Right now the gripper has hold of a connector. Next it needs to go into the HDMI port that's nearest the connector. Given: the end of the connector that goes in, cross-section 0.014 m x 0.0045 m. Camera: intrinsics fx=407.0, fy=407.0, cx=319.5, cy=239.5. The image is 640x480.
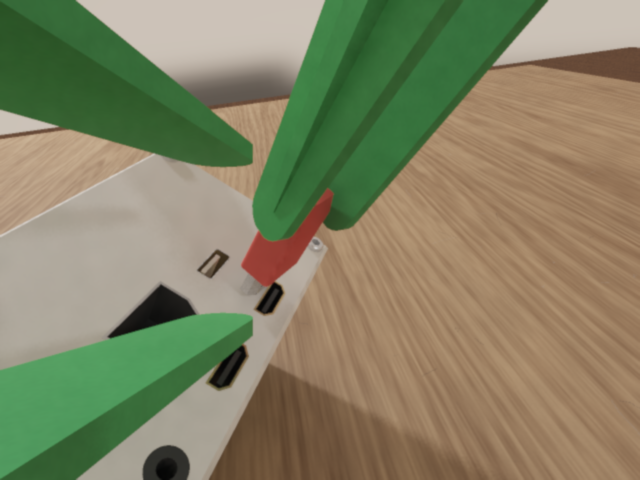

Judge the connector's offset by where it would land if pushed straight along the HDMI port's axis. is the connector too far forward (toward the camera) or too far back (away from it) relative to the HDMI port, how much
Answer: too far back, 1 mm

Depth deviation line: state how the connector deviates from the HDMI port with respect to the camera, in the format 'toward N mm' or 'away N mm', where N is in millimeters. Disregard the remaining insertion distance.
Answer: away 1 mm

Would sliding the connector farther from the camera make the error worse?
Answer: Yes

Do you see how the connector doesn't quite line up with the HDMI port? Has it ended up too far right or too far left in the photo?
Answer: It's ended up too far left.

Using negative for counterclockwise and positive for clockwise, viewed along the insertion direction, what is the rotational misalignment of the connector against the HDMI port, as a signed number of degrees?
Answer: +13°

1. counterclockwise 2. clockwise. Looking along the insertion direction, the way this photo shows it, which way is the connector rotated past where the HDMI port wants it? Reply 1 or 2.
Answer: 2

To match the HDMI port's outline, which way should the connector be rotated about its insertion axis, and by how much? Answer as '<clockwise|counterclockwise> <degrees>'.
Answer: counterclockwise 13
